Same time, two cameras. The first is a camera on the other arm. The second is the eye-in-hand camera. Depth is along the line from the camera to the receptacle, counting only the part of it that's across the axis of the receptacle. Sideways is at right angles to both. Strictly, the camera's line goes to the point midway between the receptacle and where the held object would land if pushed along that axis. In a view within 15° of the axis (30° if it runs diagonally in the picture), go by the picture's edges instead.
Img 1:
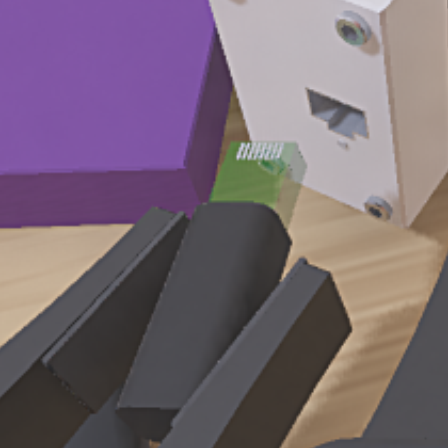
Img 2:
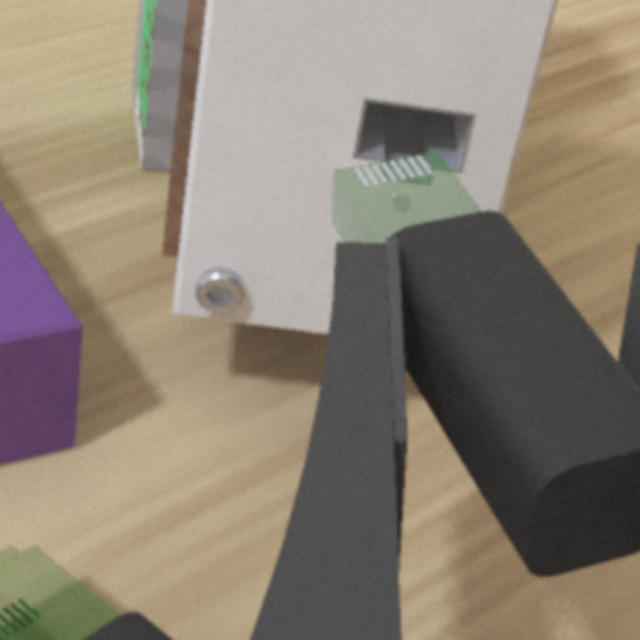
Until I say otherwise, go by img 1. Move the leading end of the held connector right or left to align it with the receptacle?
Right
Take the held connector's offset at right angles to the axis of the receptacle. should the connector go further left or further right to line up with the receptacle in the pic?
further right
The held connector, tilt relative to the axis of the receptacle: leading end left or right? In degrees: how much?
Left, 17.9 deg
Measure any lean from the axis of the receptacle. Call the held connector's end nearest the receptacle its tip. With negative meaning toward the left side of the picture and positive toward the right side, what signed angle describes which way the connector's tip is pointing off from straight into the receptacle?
-17.9°
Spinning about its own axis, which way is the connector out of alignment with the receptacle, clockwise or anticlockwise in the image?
It's out anticlockwise.
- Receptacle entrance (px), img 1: (337, 113)
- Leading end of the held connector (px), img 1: (270, 153)
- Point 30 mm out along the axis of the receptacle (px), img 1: (234, 233)
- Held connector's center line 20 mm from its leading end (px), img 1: (236, 250)
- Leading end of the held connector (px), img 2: (383, 186)
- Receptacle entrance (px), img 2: (413, 136)
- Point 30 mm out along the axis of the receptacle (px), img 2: (424, 288)
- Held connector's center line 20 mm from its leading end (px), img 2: (461, 299)
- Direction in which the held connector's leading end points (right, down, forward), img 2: [-0.34, -0.62, 0.71]
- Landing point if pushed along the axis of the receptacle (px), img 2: (381, 119)
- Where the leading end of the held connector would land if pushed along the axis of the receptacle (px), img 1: (317, 100)
